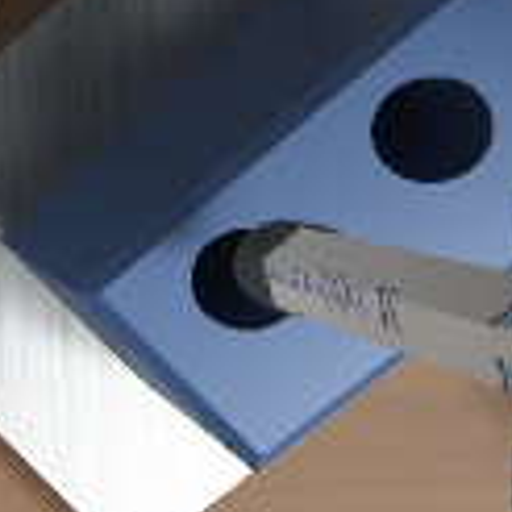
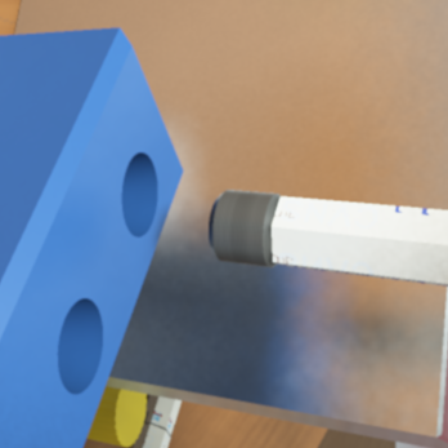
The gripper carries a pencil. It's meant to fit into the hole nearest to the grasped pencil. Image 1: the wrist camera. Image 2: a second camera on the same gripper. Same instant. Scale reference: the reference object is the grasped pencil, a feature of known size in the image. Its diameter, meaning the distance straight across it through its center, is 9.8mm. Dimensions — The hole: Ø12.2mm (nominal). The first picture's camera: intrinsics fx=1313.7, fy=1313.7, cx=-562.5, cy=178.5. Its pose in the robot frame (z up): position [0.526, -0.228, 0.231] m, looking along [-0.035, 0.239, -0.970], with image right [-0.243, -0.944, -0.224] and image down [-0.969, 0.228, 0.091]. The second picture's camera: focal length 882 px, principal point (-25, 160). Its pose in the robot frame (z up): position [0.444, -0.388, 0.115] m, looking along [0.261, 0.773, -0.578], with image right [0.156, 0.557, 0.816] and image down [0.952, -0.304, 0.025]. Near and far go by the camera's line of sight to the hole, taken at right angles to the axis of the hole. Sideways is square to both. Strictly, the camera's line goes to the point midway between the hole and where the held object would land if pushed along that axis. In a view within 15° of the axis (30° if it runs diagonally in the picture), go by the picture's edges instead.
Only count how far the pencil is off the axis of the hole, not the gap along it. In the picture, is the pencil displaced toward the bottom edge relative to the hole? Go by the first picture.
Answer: No
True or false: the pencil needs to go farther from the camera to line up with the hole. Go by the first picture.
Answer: True
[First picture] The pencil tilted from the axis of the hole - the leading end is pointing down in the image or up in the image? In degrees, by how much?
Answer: Down, 2 degrees
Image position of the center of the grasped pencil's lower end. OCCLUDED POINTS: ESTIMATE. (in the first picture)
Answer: (280, 263)
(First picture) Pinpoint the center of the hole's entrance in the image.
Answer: (247, 279)
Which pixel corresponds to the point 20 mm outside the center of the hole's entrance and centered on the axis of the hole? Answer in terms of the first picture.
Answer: (320, 311)
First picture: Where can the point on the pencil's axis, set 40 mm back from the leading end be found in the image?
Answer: (481, 321)
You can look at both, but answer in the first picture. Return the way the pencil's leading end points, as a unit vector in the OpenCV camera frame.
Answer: [0.22, -0.05, 0.97]
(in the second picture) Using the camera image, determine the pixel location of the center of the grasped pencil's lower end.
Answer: (218, 224)
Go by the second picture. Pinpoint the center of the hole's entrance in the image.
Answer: (140, 194)
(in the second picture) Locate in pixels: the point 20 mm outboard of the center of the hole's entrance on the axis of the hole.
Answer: (282, 201)
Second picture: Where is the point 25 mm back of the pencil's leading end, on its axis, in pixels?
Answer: (420, 246)
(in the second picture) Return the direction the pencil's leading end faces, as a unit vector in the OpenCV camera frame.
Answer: [-0.82, -0.06, 0.58]
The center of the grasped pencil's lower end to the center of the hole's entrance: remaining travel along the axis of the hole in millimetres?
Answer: 11.2 mm
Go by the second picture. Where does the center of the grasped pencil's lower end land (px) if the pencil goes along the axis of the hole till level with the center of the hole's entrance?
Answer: (142, 219)
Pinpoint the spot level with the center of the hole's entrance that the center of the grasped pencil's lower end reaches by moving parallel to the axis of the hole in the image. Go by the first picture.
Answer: (242, 248)
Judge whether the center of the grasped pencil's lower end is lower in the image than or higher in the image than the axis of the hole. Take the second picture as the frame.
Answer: Lower
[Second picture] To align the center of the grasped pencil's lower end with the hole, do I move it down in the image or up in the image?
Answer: Up
